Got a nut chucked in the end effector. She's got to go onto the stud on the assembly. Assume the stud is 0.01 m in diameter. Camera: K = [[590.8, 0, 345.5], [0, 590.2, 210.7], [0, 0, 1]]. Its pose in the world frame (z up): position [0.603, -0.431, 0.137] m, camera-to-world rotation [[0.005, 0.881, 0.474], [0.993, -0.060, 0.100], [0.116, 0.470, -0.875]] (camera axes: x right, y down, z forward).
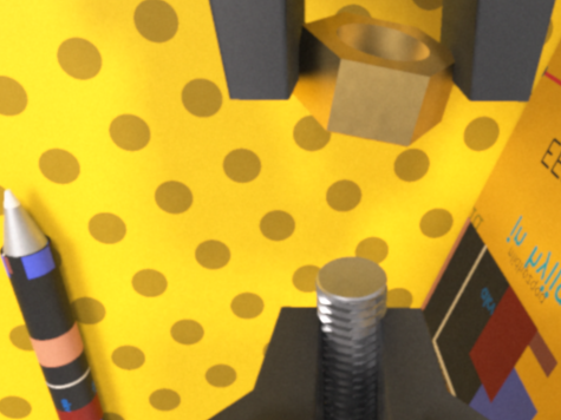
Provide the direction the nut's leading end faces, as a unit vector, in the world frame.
[0.97, -0.19, -0.14]
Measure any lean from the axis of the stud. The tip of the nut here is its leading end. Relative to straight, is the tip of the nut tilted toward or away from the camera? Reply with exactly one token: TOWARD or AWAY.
AWAY
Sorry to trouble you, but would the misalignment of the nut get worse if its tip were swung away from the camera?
Yes
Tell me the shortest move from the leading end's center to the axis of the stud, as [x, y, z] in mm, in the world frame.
[0.2, -2.1, 3.7]
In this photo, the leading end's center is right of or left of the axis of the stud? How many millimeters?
Right, 1.6 mm
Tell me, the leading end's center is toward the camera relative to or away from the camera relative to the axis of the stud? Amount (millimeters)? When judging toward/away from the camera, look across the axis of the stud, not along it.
Away, 4.0 mm
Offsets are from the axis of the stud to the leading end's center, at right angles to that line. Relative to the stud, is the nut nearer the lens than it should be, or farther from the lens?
Farther
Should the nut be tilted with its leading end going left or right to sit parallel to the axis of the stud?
Right
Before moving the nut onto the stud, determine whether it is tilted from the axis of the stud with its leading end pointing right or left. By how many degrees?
Left, 12 degrees
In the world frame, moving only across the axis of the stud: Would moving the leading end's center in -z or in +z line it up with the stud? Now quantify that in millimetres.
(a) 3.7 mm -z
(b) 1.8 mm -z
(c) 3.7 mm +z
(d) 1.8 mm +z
c
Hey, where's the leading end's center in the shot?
(366, 109)
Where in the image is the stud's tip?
(351, 276)
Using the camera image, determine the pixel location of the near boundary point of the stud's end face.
(351, 299)
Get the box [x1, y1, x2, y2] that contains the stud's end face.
[316, 255, 387, 299]
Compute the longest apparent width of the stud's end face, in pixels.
71 px
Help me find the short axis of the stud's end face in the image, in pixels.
44 px
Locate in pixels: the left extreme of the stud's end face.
(316, 275)
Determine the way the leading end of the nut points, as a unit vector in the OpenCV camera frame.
[-0.20, 0.80, 0.56]
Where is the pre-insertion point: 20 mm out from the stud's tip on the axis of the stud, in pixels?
(352, 140)
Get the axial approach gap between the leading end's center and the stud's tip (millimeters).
22.3 mm
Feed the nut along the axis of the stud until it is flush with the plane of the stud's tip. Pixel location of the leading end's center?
(363, 259)
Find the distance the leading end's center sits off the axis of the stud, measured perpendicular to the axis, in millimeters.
4.3 mm
